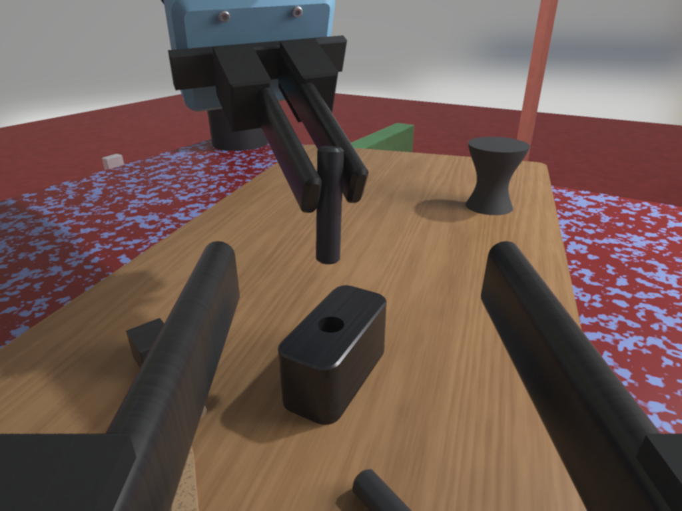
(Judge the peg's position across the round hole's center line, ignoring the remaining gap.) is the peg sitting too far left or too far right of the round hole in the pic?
too far left

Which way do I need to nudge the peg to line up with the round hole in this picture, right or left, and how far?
Right, 0.7 mm

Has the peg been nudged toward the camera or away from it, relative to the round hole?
Away from it

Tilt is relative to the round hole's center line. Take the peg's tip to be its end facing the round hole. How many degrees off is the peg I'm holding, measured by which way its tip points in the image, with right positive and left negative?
-2°

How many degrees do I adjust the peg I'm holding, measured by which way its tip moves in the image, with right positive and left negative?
2°

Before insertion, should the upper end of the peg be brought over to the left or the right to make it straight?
left

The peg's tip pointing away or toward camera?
toward

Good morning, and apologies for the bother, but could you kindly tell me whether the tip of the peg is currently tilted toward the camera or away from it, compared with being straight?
Toward

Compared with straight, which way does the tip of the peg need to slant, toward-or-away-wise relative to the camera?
Away from the camera
